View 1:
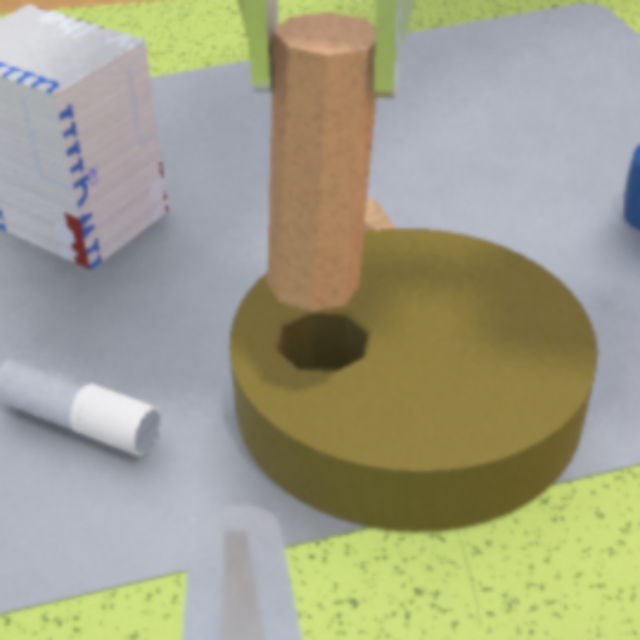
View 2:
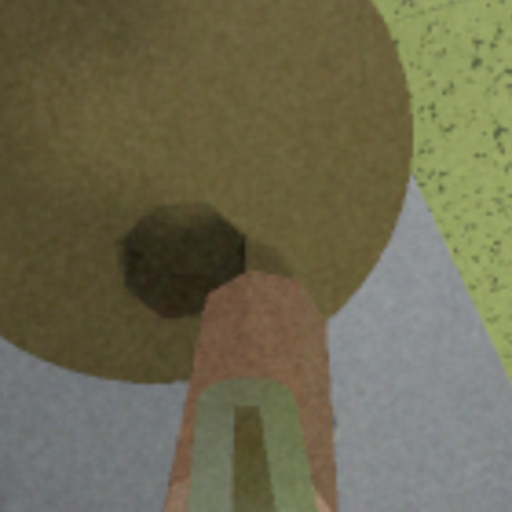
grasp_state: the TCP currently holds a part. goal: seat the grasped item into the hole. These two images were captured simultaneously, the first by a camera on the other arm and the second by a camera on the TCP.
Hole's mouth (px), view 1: x=322, y=339
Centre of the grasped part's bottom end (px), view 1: x=312, y=283
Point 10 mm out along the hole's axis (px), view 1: x=322, y=311
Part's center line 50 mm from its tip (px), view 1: x=324, y=96
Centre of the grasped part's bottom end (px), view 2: x=261, y=330
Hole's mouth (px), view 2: x=183, y=264
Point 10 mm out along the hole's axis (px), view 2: x=182, y=284
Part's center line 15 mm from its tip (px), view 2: x=259, y=366
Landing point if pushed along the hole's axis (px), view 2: x=255, y=261
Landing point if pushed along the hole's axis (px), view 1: x=314, y=373
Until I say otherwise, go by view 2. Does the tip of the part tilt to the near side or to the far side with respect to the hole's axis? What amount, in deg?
Far side, 3°
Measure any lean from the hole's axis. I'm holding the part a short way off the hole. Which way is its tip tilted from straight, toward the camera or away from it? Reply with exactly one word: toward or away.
away
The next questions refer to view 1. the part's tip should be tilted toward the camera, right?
no
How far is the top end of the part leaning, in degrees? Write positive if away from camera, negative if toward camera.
+3°
